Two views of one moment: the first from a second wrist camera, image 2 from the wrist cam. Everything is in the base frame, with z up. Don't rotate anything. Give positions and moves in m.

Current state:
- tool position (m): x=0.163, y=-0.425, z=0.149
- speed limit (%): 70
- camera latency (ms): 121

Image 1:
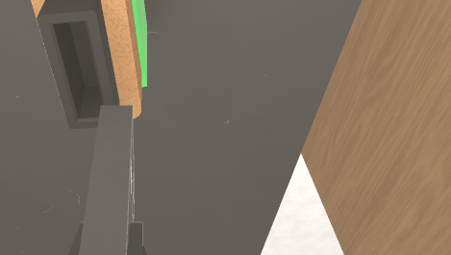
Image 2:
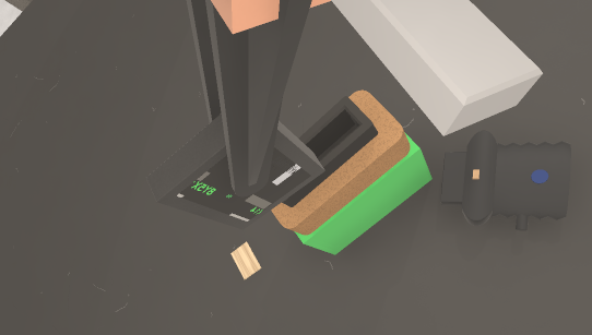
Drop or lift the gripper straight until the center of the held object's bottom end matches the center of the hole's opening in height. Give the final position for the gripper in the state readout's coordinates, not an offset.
x=0.163, y=-0.425, z=0.132
